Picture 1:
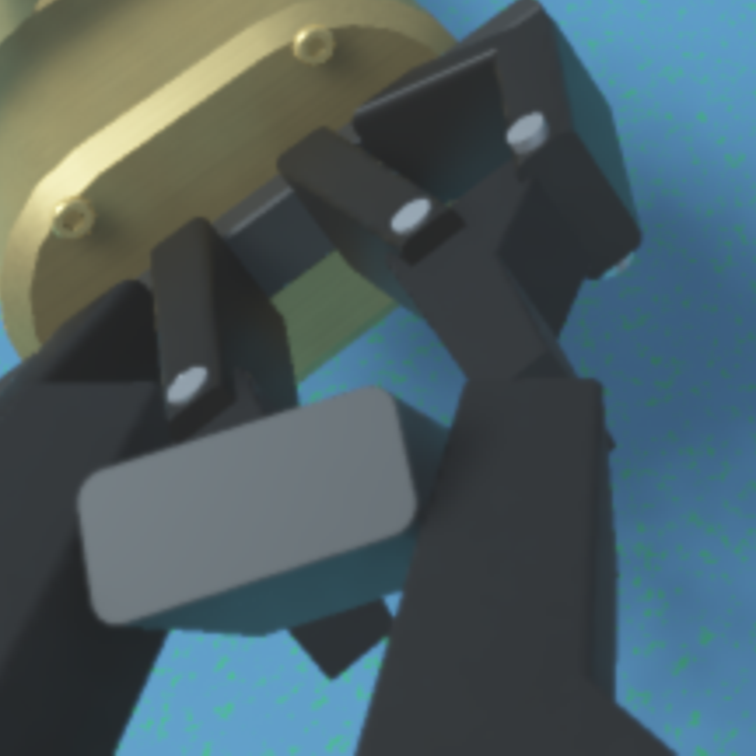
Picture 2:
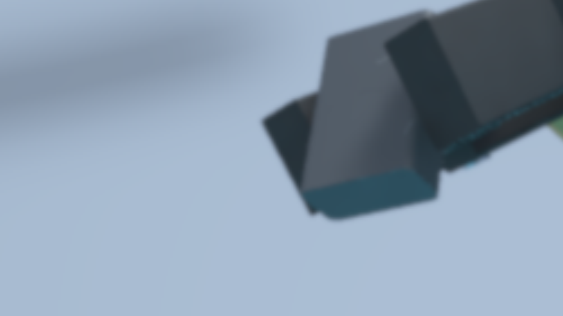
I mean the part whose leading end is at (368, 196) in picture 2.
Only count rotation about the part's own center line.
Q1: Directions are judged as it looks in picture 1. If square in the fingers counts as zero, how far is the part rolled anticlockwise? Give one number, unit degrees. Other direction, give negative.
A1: 17
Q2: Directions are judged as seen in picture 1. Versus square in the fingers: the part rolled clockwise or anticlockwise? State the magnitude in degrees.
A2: 17° anticlockwise
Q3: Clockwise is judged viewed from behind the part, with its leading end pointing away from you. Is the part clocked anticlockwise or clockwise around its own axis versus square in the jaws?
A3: Anticlockwise
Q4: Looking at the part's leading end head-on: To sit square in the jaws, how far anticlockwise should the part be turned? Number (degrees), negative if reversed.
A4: 17
